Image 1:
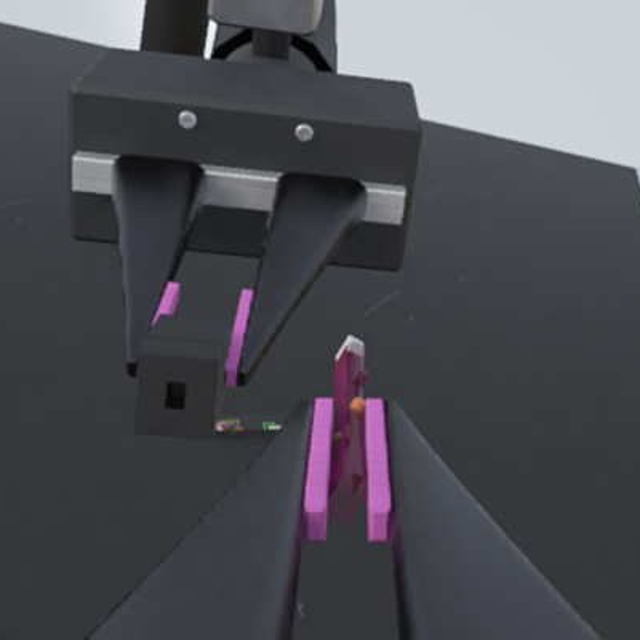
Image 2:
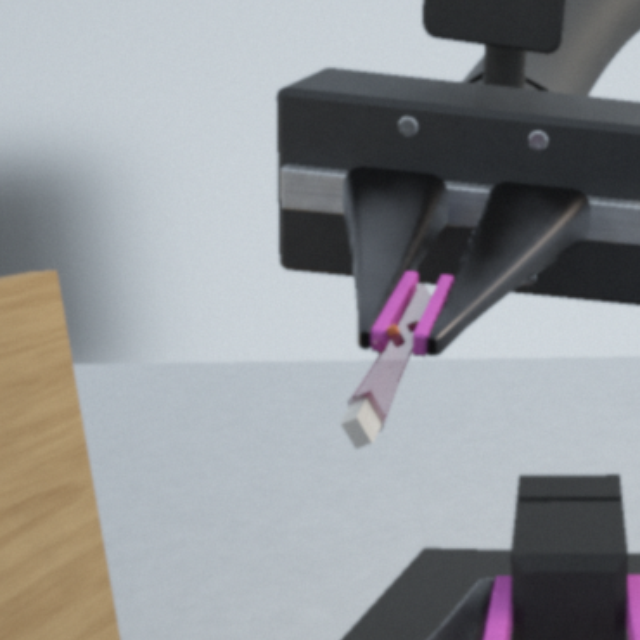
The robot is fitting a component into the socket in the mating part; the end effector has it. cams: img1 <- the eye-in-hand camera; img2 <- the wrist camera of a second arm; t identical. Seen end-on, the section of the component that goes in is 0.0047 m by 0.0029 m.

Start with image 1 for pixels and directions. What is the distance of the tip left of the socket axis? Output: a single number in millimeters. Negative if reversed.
-29

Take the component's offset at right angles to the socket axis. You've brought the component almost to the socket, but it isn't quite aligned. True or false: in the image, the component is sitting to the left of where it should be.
False

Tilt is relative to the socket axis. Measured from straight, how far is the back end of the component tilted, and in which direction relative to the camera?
2°, toward the camera

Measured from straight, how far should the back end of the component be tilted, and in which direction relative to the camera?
2°, away from the camera

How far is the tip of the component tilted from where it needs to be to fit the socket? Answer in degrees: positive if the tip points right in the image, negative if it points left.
+2°

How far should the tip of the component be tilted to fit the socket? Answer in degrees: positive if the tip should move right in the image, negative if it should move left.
-2°

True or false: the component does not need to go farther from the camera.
False

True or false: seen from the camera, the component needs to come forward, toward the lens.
False

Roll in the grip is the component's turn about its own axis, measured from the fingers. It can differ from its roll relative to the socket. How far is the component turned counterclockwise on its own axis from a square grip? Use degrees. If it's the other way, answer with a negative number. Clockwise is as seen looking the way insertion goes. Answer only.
-30

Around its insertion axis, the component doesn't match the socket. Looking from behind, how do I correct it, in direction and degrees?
Counter-clockwise by 25°
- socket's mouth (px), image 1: [175, 396]
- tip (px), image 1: [349, 349]
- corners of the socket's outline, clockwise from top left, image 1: [166, 382], [185, 384], [183, 410], [165, 409]
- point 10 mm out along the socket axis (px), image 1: [166, 419]
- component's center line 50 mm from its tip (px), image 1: [347, 466]
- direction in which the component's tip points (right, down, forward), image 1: [-0.03, -0.19, 0.98]
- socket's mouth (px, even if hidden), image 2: [569, 523]
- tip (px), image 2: [356, 433]
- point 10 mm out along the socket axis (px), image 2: [569, 492]
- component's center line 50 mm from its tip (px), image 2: [415, 316]
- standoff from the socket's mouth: 3 mm
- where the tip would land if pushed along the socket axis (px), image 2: [352, 441]
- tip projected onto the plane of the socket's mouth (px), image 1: [349, 344]

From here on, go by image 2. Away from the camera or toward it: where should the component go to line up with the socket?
Away from it
